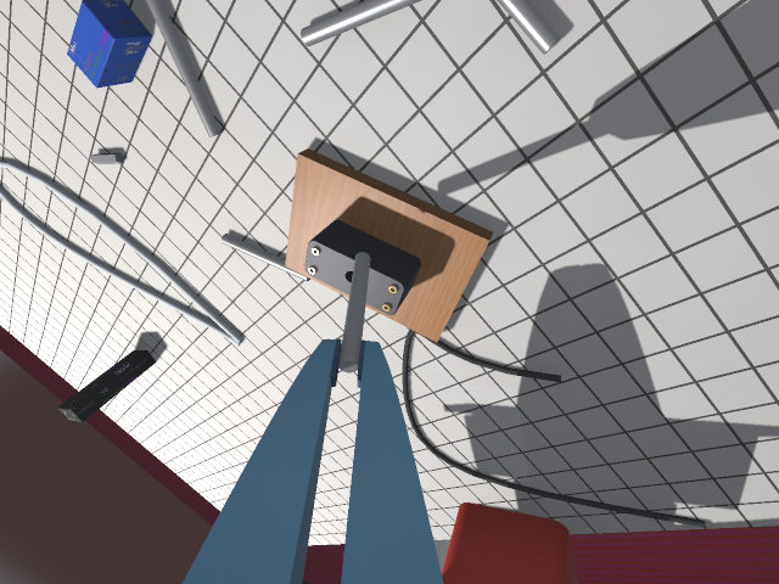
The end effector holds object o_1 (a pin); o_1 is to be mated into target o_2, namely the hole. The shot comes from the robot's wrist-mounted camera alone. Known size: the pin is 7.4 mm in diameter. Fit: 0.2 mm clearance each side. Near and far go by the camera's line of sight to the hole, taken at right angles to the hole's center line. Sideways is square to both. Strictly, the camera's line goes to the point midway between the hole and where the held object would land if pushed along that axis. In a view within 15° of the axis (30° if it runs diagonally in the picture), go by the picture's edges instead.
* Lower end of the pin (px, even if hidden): (362, 257)
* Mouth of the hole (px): (351, 277)
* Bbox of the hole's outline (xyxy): [345, 271, 358, 283]
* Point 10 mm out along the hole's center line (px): (342, 287)
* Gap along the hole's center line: 3.1 mm
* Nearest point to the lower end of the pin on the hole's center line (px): (349, 280)
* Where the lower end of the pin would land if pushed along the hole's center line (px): (365, 254)
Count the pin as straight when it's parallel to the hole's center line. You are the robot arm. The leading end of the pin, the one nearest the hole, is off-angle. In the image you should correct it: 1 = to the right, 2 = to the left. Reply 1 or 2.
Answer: 1
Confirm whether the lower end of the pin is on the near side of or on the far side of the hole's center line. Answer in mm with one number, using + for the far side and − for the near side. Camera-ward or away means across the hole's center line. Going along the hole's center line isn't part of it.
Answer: -17.5
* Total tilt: 22°
